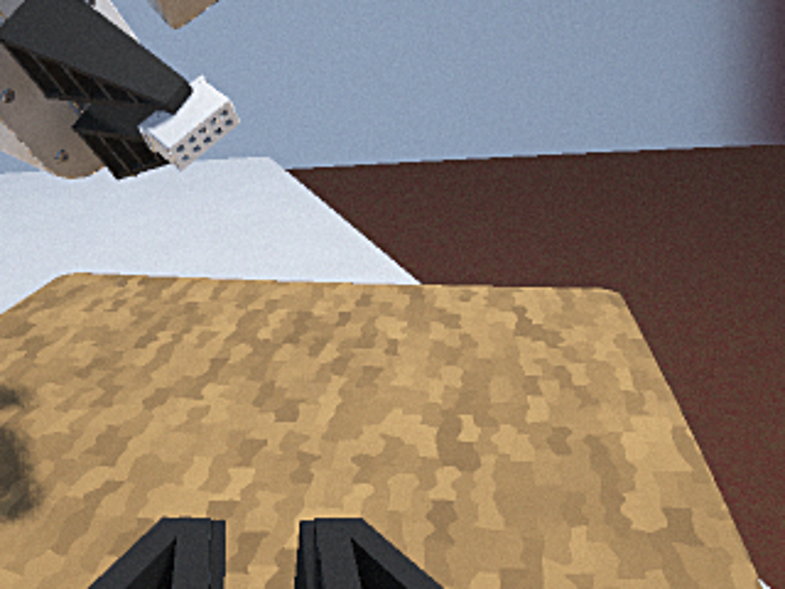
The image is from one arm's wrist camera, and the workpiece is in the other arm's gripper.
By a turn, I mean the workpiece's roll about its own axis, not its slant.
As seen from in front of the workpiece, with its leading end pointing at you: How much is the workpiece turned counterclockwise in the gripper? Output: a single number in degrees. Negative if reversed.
-5
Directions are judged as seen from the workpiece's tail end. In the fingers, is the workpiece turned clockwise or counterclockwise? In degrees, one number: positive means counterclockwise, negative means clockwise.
5
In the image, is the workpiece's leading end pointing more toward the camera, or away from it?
toward
